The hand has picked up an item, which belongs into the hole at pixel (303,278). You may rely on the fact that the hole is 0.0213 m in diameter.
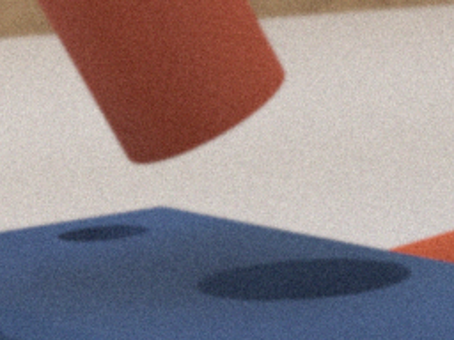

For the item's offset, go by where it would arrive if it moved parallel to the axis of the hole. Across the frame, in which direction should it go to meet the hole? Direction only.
right
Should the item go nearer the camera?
Yes
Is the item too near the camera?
No
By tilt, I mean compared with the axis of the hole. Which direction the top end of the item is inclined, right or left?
It is inclined to the left.
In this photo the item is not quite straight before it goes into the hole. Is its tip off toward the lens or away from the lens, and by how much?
Away from the lens, 11.8°
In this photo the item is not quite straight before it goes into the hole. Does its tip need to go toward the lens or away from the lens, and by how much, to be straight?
Toward the lens, 11.8°
